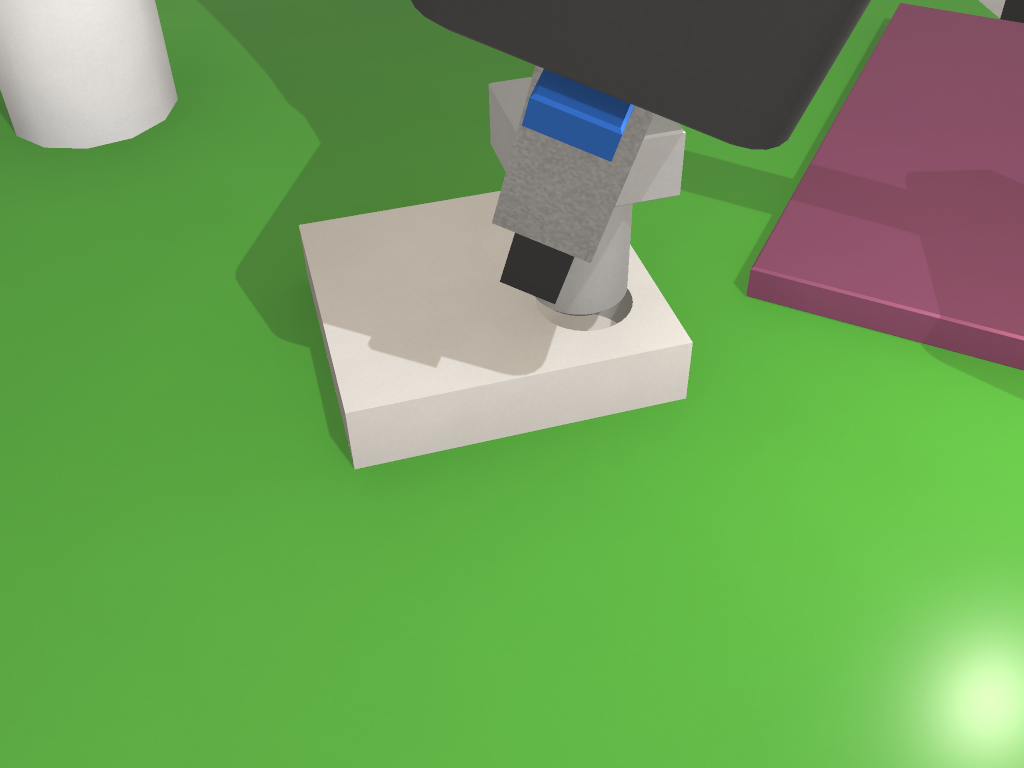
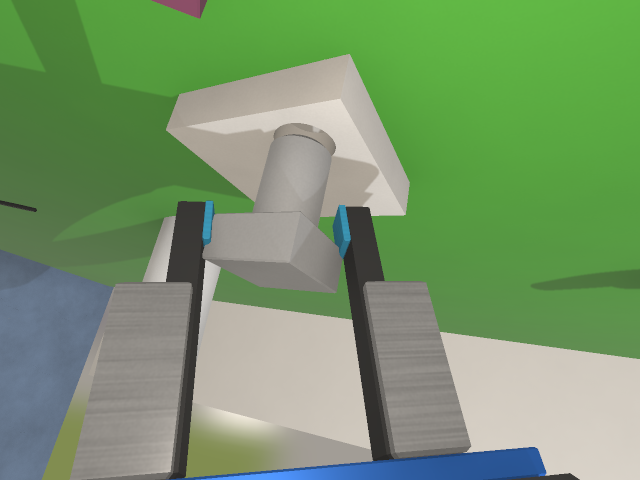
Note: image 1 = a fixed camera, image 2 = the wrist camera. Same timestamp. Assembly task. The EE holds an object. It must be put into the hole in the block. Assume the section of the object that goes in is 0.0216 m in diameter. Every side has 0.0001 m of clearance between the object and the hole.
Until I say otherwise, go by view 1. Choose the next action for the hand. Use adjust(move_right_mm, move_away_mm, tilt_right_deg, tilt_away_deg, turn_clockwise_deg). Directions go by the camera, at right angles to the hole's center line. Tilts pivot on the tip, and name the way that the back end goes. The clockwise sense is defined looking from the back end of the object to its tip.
adjust(1.3, -0.8, 0, 0, 0)
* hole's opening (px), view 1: (584, 300)
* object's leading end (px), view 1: (578, 291)
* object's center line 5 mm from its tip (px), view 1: (579, 273)
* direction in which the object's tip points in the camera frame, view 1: [0.02, 0.74, 0.67]
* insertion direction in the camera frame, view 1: [0.02, 0.74, 0.67]
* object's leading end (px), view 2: (302, 149)
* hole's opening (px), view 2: (304, 143)
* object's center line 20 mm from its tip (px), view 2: (289, 201)
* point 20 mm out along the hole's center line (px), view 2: (292, 195)
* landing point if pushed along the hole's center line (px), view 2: (303, 145)
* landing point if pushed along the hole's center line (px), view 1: (578, 298)
